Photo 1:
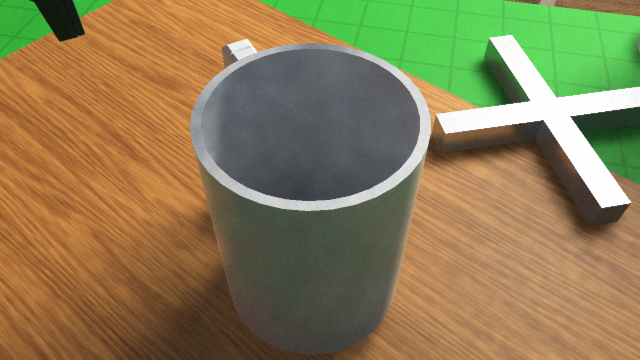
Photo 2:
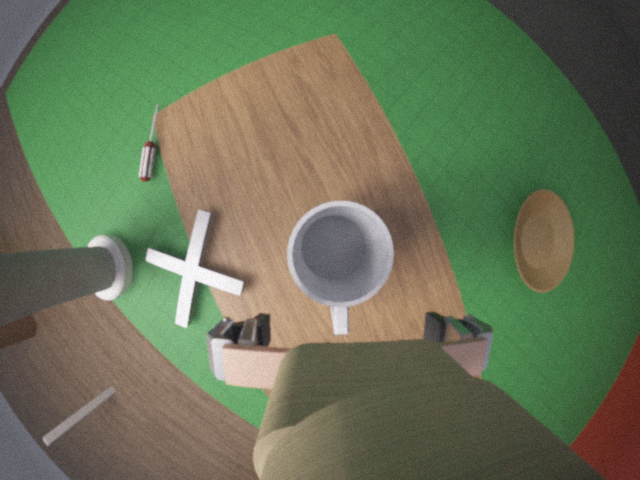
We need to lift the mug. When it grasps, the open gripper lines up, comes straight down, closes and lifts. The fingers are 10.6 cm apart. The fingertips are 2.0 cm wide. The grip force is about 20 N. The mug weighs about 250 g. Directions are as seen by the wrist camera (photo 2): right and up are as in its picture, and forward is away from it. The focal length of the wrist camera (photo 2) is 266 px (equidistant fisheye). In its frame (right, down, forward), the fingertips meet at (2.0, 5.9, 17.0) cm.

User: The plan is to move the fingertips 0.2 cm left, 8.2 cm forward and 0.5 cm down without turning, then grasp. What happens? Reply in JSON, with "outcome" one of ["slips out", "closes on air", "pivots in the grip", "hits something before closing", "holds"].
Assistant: {"outcome": "holds"}

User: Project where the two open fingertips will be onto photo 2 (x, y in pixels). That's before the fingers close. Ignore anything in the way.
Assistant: (284, 305) and (391, 305)

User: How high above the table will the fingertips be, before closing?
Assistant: 4.7 cm

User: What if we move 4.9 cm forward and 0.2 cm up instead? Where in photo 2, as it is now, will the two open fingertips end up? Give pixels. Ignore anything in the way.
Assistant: (281, 306) and (403, 306)

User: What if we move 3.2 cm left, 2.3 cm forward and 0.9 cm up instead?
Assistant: (235, 304) and (374, 307)

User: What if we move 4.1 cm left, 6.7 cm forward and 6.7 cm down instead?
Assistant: (245, 365) and (353, 369)

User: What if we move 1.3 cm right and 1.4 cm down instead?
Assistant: (290, 347) and (438, 342)

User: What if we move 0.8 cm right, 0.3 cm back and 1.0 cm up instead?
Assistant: (281, 314) and (436, 311)

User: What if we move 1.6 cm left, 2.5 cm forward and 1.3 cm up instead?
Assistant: (255, 299) and (394, 300)

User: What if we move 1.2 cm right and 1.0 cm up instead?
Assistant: (287, 313) and (439, 310)

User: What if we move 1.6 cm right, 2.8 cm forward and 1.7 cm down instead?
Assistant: (298, 336) and (427, 332)
